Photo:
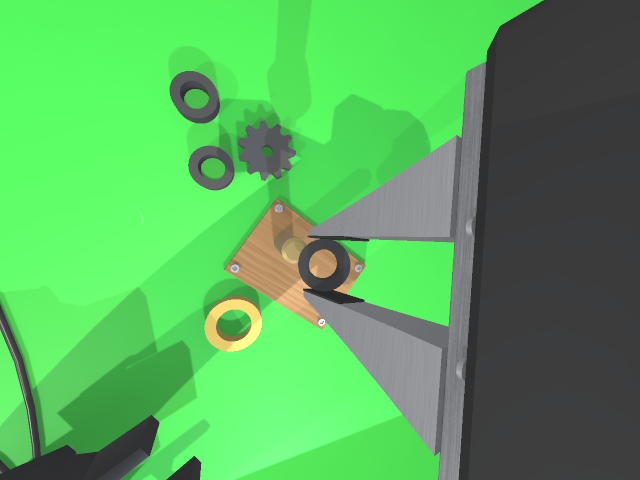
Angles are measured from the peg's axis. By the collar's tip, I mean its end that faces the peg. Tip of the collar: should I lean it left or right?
Left.
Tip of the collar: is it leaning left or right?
Right.
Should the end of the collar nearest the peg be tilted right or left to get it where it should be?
left
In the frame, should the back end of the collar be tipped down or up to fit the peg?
down
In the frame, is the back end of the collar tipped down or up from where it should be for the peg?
up
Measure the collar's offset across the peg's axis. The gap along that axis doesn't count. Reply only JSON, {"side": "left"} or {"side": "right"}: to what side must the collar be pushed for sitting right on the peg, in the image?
{"side": "left"}
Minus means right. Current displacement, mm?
-13.4 mm
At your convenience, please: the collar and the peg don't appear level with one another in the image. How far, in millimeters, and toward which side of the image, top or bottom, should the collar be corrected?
Toward the top, 6.2 mm
